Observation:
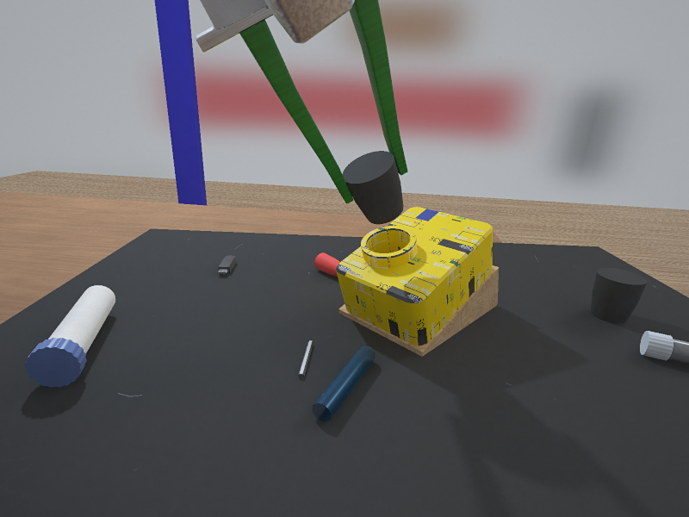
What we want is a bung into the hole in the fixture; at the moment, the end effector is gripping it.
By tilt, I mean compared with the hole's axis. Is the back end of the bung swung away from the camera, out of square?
No
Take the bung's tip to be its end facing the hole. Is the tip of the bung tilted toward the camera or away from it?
away
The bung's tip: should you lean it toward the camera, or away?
toward
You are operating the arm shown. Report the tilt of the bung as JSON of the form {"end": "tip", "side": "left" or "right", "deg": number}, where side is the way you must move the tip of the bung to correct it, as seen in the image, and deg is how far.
{"end": "tip", "side": "left", "deg": 10}
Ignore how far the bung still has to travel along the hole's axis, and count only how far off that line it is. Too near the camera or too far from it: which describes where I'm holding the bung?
Too near the camera.
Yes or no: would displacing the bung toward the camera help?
No
